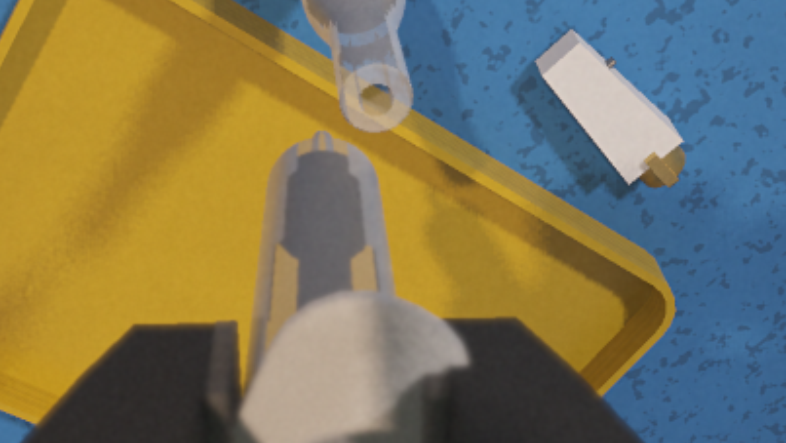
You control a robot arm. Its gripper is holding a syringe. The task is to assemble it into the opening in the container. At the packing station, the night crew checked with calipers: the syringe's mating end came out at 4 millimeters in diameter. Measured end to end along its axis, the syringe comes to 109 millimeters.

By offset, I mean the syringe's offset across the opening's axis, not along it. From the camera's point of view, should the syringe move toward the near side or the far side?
Toward the near side.
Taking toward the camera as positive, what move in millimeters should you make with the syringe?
5 mm
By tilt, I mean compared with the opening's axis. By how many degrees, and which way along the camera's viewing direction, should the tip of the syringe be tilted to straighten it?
11° toward the camera
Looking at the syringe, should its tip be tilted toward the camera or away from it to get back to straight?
toward
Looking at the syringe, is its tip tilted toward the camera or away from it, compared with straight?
away
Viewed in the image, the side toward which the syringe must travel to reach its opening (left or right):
Right
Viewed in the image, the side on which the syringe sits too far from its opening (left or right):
Left
